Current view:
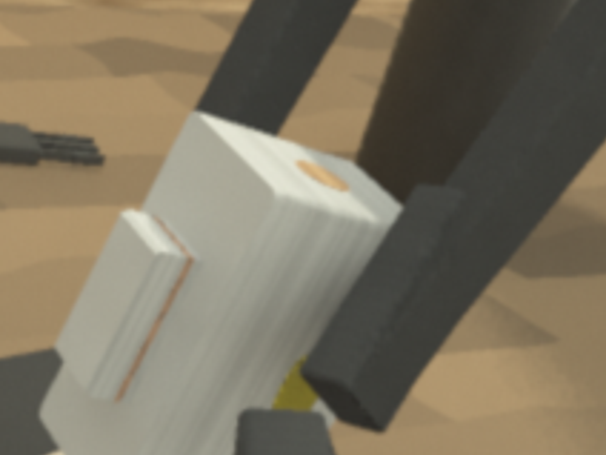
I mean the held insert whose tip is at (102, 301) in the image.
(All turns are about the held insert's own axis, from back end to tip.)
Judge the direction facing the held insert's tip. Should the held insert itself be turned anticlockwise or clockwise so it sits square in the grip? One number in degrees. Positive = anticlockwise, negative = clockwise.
23

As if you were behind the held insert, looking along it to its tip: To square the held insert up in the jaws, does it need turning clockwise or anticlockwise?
clockwise
